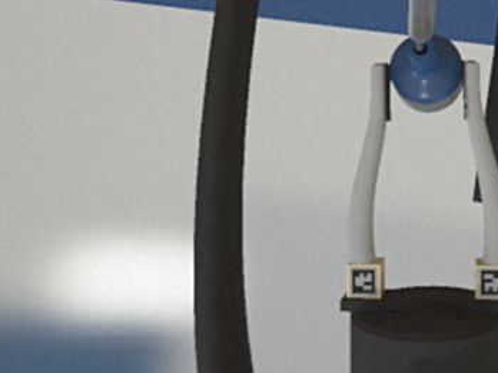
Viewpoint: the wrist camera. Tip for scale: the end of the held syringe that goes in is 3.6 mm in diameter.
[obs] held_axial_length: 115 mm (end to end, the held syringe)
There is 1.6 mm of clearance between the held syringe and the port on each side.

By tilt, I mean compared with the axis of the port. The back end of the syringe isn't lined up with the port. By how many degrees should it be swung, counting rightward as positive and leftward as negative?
-7°

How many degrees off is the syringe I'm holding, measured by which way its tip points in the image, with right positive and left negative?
-7°

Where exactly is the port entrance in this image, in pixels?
[420, 48]

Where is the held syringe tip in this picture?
[419, 48]

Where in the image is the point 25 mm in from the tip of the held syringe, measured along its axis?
[421, 29]

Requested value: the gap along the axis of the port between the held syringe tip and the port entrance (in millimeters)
0.3

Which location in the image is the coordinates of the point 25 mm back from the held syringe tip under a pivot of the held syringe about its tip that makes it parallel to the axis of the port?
[414, 29]

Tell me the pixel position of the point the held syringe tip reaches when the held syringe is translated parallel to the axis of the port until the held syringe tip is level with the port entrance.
[419, 48]
